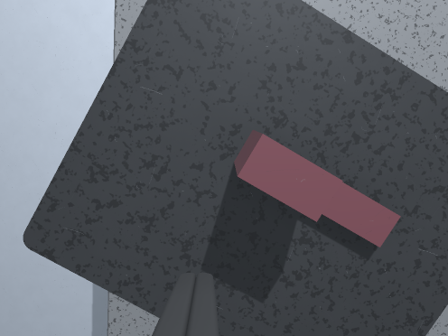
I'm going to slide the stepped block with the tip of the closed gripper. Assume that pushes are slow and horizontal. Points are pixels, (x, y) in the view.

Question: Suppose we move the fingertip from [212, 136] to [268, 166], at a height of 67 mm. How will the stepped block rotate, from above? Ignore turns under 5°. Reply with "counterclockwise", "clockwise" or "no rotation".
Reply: no rotation
